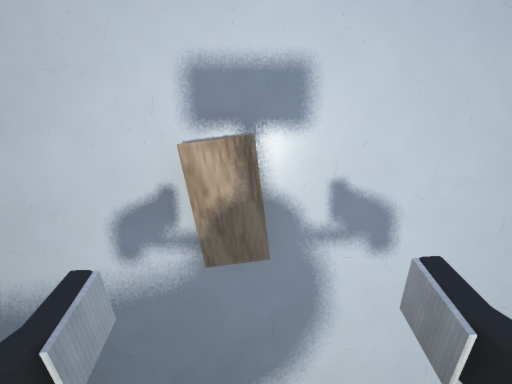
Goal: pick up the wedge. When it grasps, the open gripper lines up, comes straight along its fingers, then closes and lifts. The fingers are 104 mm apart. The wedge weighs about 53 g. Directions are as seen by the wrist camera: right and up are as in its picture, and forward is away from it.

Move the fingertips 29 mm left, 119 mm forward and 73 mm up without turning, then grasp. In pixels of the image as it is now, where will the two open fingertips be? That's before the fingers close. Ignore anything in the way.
[147, 141] and [288, 136]

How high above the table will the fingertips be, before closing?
17 mm

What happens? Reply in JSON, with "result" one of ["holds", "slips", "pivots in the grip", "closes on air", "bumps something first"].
{"result": "holds"}
